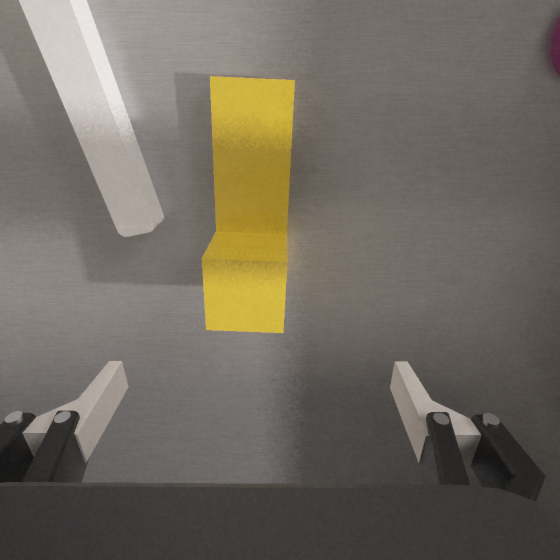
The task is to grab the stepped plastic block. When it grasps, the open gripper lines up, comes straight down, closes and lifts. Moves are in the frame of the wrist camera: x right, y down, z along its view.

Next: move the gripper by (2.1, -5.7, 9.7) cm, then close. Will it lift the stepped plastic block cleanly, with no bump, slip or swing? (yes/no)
no
